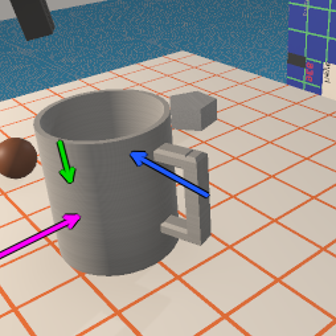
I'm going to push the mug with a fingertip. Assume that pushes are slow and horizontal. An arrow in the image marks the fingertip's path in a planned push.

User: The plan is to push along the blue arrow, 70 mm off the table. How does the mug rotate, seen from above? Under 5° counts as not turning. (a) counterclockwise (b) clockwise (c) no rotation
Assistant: c
